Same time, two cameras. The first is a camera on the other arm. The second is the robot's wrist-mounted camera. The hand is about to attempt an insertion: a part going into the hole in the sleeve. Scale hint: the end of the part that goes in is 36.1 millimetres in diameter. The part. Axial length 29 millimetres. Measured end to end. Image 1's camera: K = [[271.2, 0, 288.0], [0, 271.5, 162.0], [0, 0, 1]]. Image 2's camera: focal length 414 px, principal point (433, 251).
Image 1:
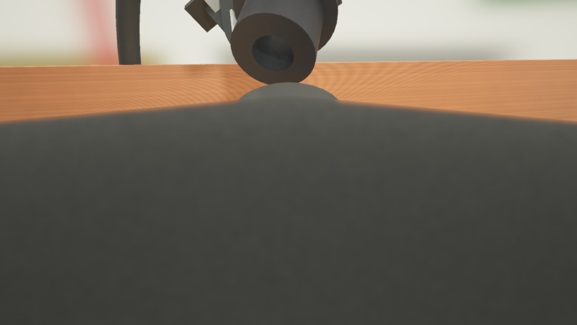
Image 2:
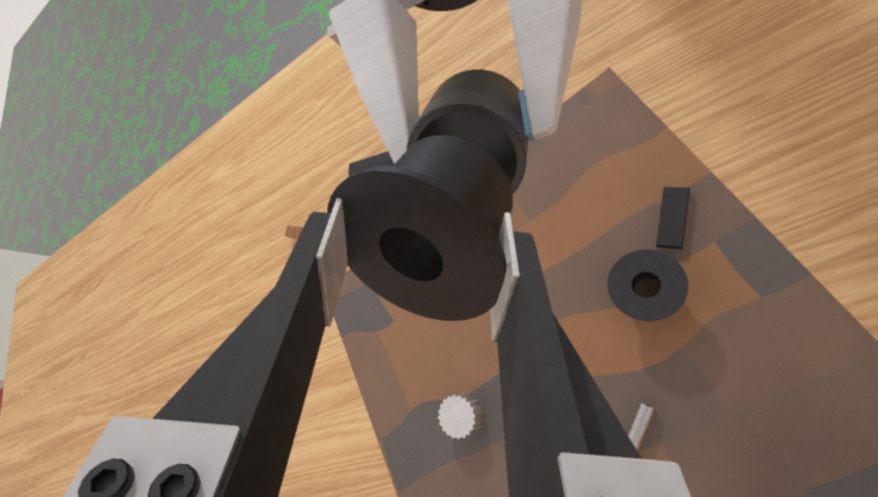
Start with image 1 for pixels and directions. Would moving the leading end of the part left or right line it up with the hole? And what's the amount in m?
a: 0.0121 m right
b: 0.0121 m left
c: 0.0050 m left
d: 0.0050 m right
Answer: d

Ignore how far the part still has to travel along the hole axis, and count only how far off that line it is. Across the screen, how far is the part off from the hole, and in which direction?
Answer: 5.0 mm to the left

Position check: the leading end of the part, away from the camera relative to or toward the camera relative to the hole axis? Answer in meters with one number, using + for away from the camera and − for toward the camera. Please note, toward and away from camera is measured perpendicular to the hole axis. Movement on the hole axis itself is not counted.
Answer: -0.0063

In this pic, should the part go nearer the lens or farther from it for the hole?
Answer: Farther

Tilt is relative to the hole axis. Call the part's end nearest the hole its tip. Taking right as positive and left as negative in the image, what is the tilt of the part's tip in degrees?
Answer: -12°
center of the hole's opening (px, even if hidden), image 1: (287, 125)
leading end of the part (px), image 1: (272, 54)
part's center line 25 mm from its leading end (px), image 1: (283, 17)
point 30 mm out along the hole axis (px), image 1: (284, 69)
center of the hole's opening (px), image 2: (464, 162)
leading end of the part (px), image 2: (453, 191)
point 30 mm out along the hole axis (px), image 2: (448, 209)
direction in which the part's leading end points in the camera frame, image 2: [0.41, -0.65, 0.64]
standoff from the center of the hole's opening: 0.0321 m
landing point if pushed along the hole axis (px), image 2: (469, 143)
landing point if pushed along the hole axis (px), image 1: (273, 115)
